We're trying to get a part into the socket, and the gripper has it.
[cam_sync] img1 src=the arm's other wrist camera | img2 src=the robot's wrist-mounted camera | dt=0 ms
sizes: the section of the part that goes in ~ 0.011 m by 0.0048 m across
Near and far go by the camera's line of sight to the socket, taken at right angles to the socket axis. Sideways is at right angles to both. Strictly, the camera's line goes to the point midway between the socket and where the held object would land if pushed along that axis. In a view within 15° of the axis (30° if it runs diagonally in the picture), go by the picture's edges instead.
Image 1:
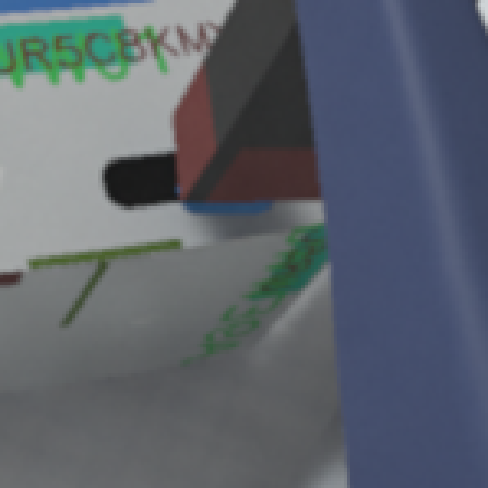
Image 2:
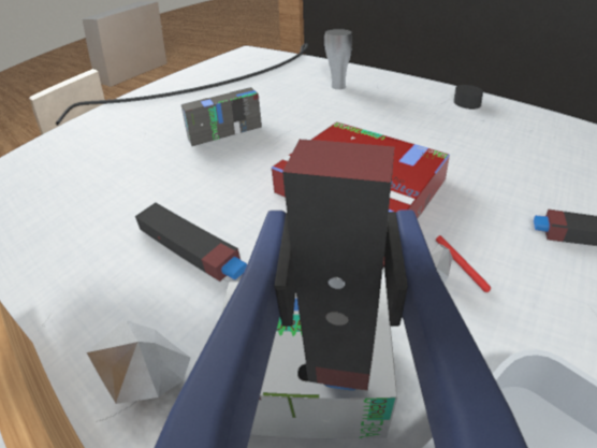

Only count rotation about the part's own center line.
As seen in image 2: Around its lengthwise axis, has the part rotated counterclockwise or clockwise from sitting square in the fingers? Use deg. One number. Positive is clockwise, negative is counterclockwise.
9

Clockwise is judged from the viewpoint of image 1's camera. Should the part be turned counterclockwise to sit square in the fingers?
Yes

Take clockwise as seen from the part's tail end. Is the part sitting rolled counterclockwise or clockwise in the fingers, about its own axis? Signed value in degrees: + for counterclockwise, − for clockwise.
-9
